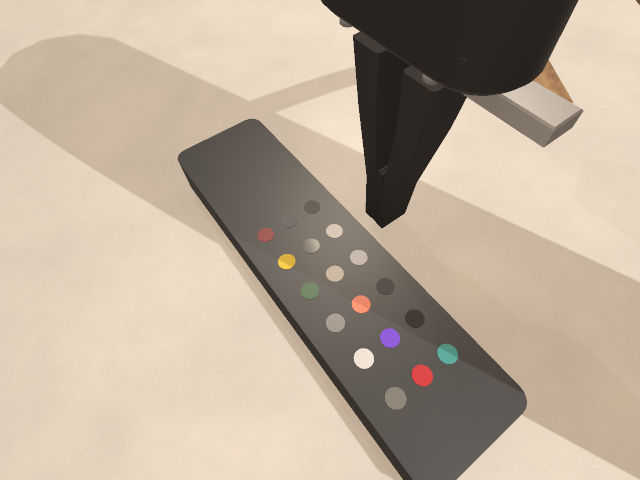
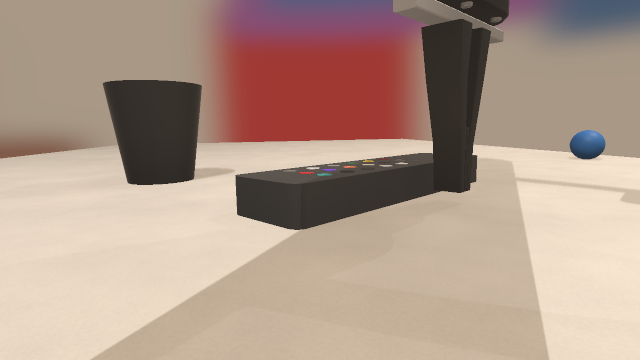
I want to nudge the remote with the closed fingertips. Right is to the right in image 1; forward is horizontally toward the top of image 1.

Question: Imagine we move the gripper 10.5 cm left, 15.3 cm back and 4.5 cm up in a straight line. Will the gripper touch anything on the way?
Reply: Yes
